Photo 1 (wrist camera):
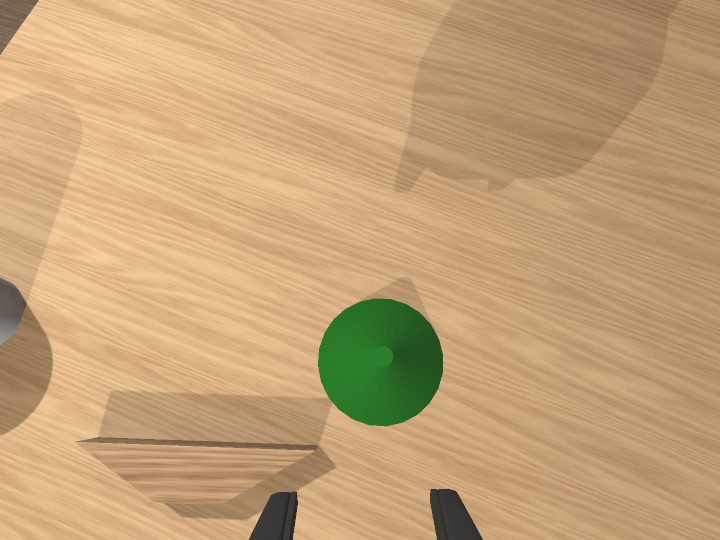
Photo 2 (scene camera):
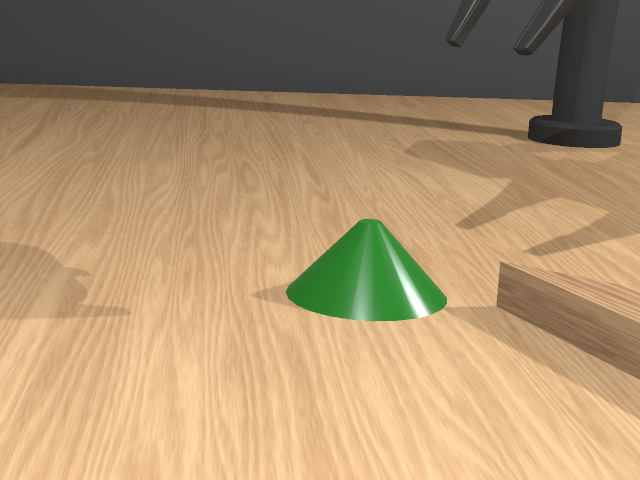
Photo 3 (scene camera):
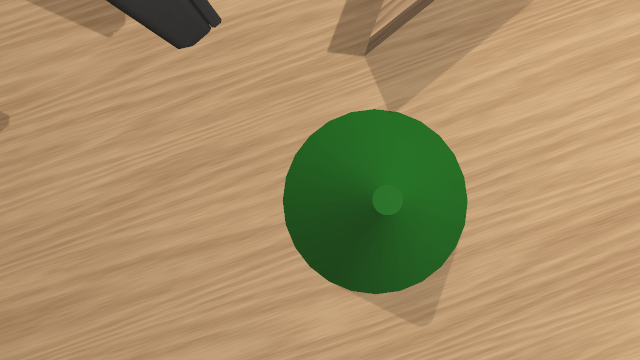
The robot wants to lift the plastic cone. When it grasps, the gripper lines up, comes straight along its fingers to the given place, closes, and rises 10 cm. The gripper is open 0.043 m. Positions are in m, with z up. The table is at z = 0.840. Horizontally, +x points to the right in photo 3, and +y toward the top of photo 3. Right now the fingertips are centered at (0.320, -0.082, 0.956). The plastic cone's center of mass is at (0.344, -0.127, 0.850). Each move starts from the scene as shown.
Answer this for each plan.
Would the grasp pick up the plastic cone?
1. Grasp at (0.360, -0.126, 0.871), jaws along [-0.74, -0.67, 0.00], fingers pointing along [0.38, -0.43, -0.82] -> No
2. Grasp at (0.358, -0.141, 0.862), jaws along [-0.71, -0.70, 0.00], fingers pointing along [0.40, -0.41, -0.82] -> No
